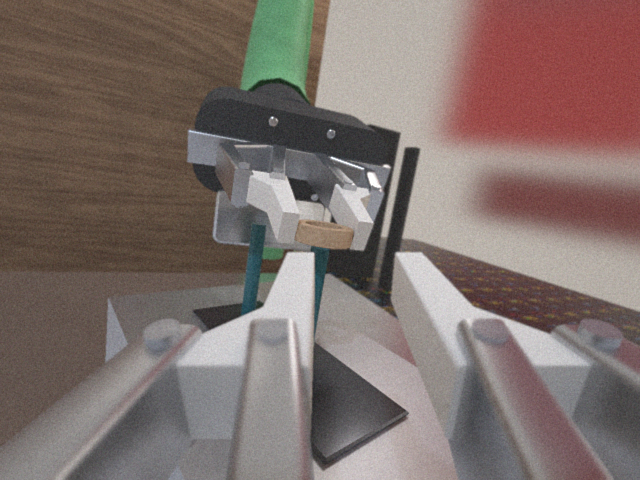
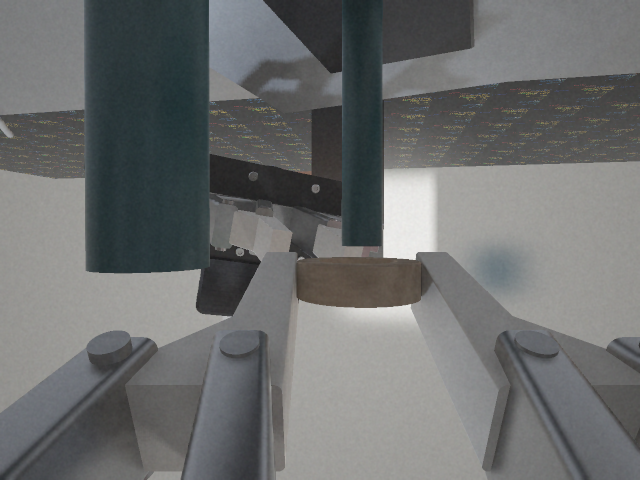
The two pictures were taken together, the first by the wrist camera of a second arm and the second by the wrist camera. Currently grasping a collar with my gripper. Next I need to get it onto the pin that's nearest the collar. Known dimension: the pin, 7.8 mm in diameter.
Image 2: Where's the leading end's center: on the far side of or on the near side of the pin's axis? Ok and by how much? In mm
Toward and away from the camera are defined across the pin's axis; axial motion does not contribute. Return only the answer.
1.8 mm to the far side
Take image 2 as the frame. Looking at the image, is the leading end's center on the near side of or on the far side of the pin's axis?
far side
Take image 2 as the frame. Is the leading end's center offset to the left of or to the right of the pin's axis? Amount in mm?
0.8 mm left
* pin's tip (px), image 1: (320, 247)
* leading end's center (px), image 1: (321, 241)
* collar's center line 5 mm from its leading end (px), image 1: (323, 229)
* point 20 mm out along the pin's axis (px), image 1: (328, 200)
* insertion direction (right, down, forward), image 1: [-0.16, 0.97, 0.17]
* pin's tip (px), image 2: (361, 245)
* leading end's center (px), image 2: (357, 260)
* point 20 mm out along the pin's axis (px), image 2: (361, 349)
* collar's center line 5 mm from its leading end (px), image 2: (357, 285)
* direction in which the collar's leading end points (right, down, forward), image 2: [0.00, -1.00, -0.01]
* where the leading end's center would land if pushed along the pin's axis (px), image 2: (357, 245)
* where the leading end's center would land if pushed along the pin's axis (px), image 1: (320, 248)
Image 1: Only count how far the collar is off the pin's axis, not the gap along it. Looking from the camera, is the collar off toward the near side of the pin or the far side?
Near side
